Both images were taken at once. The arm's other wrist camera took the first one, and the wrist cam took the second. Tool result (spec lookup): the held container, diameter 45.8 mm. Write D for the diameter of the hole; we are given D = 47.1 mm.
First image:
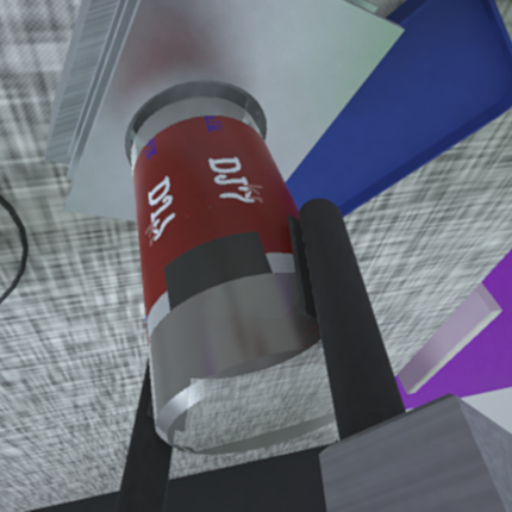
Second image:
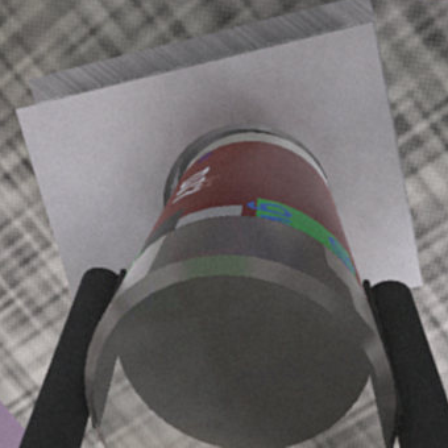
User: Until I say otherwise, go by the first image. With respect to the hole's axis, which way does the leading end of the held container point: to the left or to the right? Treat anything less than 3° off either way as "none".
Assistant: none
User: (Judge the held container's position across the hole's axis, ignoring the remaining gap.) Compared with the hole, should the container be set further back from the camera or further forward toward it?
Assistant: Further forward
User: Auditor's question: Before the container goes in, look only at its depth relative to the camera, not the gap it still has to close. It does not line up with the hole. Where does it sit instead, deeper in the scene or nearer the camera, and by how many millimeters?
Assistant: Deeper in the scene, 1.9 mm
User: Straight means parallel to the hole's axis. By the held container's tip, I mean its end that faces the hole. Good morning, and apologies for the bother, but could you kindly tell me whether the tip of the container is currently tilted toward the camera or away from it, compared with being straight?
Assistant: Away
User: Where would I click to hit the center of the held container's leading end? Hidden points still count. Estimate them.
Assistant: (195, 148)
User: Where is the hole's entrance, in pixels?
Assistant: (197, 142)
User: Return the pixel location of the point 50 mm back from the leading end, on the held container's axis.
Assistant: (228, 265)
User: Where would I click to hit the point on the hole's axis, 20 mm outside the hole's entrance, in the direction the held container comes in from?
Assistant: (208, 182)
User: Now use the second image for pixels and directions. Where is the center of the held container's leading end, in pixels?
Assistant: (253, 205)
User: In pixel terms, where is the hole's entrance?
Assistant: (246, 205)
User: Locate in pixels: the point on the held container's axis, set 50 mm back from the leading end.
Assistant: (245, 286)
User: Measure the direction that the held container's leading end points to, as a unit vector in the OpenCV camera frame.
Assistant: [0.14, -0.21, 0.97]
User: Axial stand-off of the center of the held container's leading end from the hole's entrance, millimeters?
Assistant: 1.2 mm
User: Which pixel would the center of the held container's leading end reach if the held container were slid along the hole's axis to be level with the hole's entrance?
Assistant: (253, 204)
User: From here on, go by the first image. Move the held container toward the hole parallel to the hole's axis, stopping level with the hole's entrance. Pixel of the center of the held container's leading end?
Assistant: (195, 146)
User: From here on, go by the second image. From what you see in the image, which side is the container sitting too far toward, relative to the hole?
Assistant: The right
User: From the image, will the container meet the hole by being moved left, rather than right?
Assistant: Yes
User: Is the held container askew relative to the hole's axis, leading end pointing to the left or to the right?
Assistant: Right
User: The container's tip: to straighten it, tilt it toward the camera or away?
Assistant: Away, by 2°.
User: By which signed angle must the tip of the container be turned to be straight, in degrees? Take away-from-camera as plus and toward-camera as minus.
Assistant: +2°
